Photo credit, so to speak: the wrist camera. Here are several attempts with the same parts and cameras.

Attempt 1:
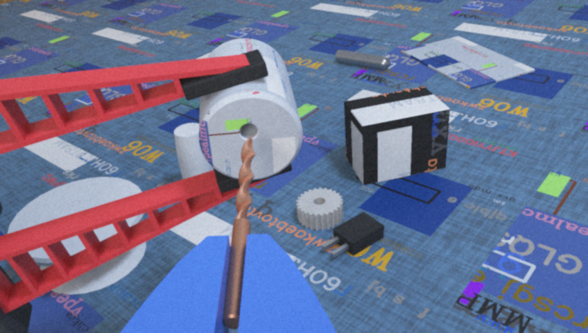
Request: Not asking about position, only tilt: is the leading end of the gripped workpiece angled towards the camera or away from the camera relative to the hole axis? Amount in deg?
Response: 0°
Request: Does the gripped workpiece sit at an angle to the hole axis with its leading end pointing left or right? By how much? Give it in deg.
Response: 6° right
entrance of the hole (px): (248, 131)
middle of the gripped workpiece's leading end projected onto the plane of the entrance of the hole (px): (247, 124)

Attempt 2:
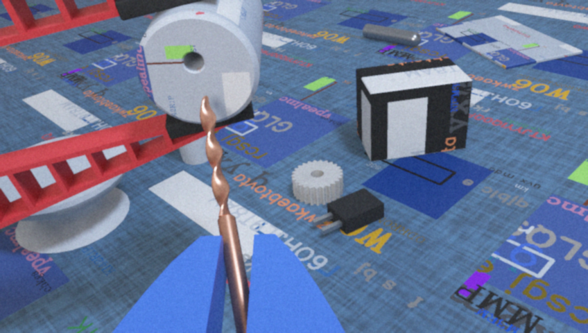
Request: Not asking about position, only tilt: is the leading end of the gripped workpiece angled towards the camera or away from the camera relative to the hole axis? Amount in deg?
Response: 17° towards
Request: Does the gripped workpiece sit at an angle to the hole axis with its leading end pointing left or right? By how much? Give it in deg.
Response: 18° left
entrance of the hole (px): (193, 62)
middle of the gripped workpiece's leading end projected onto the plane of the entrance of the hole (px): (207, 92)
